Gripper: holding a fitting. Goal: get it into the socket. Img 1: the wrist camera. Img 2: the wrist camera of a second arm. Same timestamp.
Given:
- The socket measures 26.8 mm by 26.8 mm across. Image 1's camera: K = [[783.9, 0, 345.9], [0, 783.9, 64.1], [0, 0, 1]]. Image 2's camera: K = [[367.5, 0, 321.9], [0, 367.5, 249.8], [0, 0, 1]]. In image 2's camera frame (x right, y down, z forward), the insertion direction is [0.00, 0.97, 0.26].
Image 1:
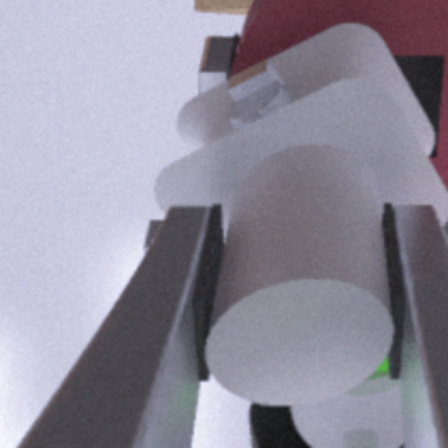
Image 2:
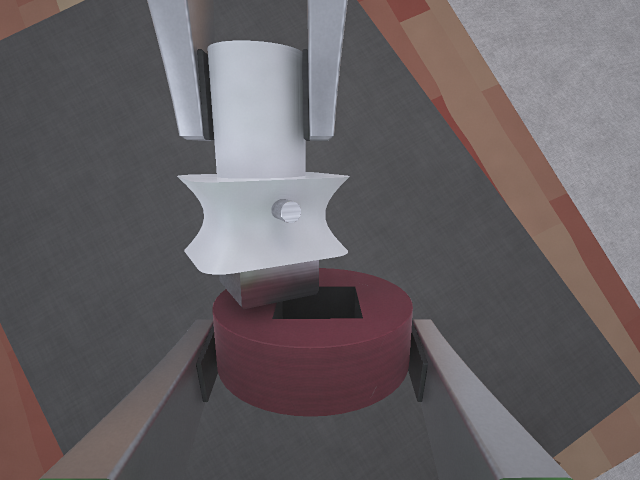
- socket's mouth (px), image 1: (382, 108)
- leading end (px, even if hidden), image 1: (307, 101)
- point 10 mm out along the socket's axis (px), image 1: (385, 130)
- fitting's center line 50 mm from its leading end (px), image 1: (302, 245)
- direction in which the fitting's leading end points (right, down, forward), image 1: [-0.03, -0.43, 0.90]
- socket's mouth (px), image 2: (318, 300)
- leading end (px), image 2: (267, 289)
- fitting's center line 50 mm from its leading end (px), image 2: (260, 133)
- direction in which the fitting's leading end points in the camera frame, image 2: [0.00, 0.97, 0.26]
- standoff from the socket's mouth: 0.0029 m
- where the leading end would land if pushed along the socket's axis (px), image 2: (267, 297)
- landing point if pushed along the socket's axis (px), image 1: (308, 95)

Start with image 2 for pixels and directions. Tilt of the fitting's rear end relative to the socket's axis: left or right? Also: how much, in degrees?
0°

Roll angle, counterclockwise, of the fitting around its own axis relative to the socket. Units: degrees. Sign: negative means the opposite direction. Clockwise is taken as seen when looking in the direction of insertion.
29

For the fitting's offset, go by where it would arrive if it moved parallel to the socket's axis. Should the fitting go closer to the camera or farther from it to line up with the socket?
Closer

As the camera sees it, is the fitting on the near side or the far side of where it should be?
the far side

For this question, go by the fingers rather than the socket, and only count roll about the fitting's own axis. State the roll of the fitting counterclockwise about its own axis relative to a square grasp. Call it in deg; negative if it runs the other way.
29

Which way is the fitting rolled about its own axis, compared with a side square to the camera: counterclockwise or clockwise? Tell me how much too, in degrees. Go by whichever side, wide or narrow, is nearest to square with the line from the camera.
counterclockwise, 20°

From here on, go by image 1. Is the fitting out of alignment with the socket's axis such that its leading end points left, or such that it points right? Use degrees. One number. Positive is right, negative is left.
0
